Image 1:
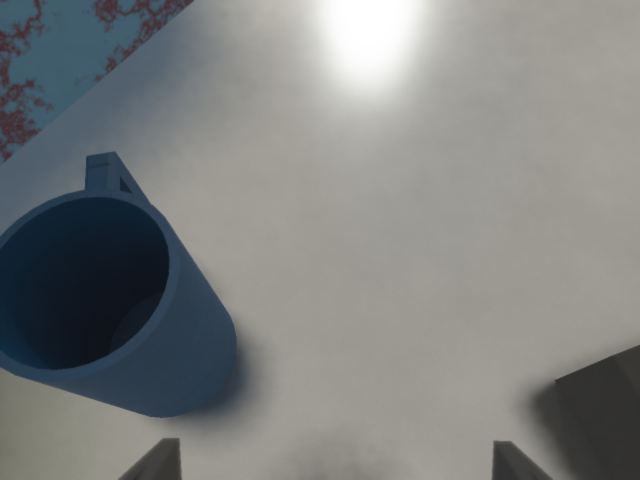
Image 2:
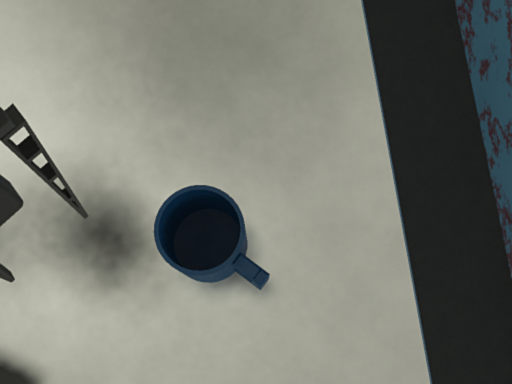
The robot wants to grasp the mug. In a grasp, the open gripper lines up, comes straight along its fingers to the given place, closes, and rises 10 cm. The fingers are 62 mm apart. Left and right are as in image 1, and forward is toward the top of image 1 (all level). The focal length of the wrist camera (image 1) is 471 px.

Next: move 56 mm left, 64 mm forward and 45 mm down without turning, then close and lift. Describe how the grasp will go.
It's held firmly, and lifts cleanly.
